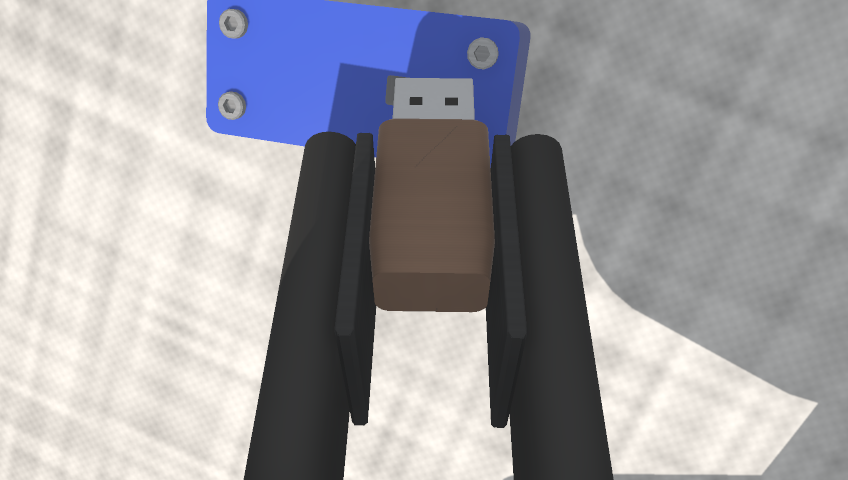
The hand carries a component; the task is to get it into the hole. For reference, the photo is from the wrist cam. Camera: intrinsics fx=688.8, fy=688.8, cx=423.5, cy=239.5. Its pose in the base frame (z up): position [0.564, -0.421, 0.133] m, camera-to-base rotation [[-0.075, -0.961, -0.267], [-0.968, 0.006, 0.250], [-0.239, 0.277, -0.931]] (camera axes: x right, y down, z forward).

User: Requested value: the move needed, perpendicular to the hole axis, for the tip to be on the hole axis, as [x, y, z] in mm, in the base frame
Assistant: [-1.2, 4.0, 0.0]
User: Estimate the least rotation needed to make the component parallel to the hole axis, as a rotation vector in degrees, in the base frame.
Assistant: [-8, 35, 0]
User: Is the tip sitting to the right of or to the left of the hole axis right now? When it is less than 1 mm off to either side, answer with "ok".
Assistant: right
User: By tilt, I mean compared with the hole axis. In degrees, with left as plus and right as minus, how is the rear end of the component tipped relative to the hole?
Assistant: -10°
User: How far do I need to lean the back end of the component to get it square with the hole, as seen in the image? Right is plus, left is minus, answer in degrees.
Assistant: -10°
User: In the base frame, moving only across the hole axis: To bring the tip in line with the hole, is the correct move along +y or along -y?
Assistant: +y
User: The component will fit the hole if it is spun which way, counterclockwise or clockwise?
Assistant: clockwise
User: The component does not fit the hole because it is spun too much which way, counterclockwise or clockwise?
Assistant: counterclockwise
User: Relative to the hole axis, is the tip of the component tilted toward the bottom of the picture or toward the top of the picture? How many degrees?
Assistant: 34° up
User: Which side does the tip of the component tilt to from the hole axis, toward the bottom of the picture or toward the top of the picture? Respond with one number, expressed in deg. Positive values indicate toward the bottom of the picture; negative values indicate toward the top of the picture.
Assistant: -34
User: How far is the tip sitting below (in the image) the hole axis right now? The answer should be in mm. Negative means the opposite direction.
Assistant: -1.5
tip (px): (433, 88)
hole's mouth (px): (421, 94)
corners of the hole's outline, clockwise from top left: (387, 74), (459, 84), (455, 114), (384, 104)
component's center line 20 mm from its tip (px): (432, 181)
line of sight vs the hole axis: 15°
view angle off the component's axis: 39°
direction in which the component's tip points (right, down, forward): [0.02, -0.78, 0.63]
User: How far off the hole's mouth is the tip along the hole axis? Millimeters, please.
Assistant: Can't tell exactly from nearly end-on: roughly 4 to 17 mm. A look from the side would help.
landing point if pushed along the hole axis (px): (444, 85)
